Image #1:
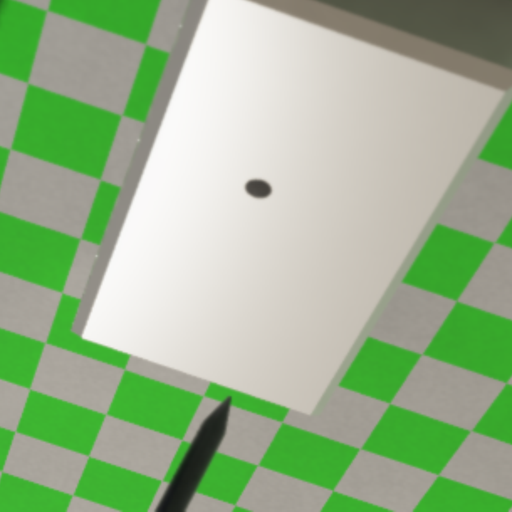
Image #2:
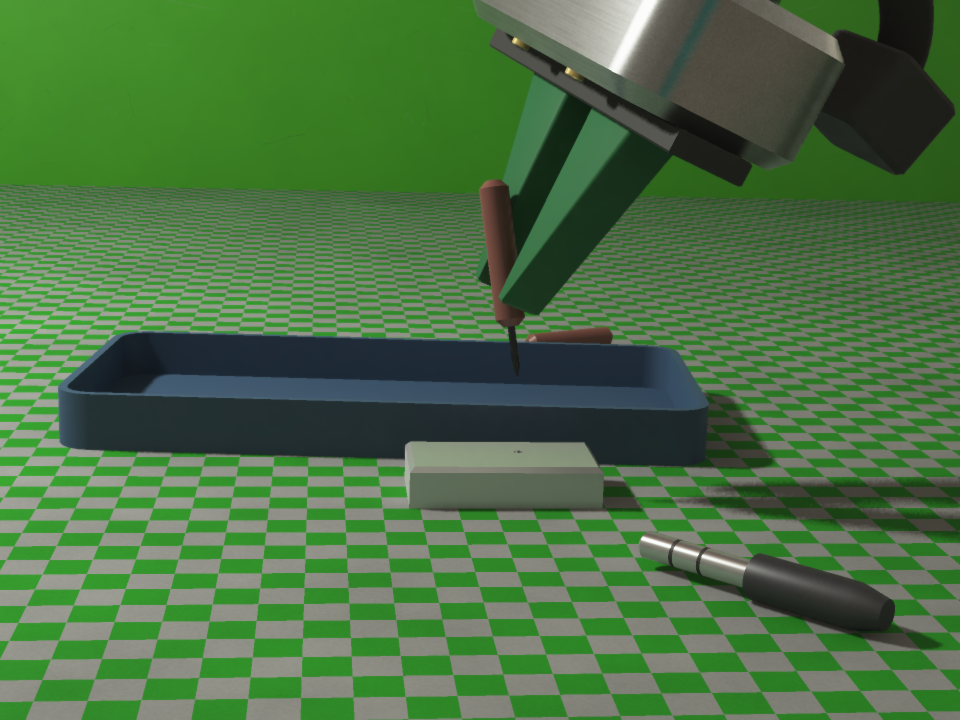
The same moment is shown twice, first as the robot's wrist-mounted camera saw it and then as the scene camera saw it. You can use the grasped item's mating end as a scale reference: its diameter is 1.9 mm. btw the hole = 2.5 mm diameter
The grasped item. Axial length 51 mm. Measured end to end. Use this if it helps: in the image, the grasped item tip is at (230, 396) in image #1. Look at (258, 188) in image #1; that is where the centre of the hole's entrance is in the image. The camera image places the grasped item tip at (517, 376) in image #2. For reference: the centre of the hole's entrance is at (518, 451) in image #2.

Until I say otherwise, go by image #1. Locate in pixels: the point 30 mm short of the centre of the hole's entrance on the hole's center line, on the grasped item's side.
(190, 494)
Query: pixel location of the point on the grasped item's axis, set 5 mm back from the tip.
(201, 451)
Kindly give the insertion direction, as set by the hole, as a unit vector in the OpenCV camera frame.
[0.18, -0.60, 0.78]
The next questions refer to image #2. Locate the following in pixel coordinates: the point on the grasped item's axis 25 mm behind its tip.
(505, 281)
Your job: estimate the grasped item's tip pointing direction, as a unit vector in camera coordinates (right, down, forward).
[0.12, 0.99, -0.01]
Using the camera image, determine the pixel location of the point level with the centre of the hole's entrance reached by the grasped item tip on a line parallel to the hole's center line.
(514, 453)
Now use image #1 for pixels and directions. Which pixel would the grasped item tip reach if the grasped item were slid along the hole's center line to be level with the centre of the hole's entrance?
(270, 201)
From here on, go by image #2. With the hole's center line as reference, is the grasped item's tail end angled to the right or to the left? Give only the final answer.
Left
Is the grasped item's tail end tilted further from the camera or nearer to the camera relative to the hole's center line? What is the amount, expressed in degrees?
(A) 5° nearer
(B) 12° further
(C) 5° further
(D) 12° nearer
B
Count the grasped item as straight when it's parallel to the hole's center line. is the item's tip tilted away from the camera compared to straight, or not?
no
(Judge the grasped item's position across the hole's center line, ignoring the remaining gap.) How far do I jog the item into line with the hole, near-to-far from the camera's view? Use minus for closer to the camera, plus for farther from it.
+2 mm
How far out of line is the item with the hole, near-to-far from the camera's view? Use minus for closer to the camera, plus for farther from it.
-2 mm
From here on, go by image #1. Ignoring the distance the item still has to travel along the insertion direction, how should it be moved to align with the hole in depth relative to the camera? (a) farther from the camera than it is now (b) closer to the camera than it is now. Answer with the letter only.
b
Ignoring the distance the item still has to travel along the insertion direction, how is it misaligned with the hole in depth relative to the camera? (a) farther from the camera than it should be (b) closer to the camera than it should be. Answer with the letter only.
a
